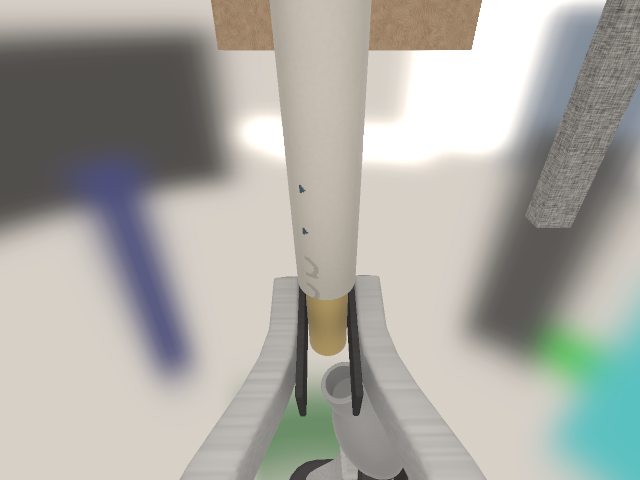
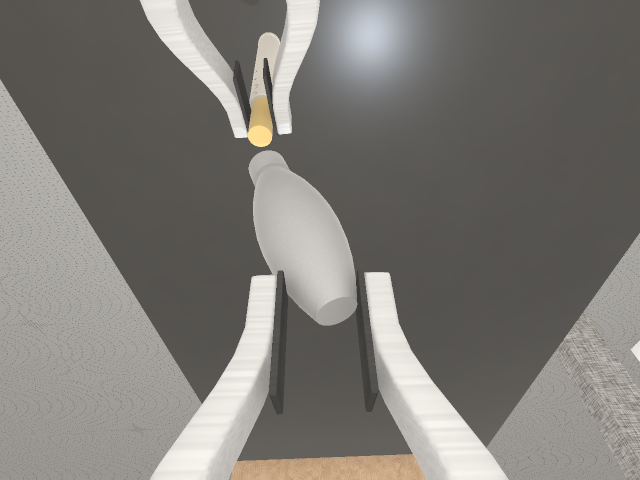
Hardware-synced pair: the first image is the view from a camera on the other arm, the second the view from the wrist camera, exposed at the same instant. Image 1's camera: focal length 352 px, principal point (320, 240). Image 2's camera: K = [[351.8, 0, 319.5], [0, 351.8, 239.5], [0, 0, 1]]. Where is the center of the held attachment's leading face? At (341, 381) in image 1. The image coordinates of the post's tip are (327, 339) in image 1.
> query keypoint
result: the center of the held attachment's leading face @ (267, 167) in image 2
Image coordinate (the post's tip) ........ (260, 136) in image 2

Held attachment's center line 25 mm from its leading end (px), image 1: (358, 411)
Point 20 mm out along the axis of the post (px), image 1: (328, 369)
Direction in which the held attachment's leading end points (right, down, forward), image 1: [-0.33, -0.74, -0.59]
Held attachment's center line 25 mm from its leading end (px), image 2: (282, 198)
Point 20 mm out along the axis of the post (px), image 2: (257, 159)
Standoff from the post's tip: 27.6 mm
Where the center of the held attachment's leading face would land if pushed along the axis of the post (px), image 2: (269, 134)
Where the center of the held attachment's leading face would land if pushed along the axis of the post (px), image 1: (342, 341)
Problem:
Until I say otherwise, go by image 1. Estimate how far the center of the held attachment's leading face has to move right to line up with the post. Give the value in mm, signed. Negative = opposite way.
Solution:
-5.0
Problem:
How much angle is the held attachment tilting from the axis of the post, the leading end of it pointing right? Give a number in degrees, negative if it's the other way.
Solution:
-18
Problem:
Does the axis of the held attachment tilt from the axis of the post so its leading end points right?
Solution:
No
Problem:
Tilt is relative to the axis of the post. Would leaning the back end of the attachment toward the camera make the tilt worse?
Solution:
Yes
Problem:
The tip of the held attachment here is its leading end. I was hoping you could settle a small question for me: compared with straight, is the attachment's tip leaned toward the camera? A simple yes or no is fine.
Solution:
No
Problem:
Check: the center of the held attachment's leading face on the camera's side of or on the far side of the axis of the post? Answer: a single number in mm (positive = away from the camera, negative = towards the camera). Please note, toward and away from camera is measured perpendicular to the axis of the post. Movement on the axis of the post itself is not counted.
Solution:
-0.7
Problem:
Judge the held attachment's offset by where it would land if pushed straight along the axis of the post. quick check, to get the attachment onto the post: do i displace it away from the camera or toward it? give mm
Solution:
away from the camera, 0.7 mm
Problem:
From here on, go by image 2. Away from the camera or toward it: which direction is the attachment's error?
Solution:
Toward the camera.
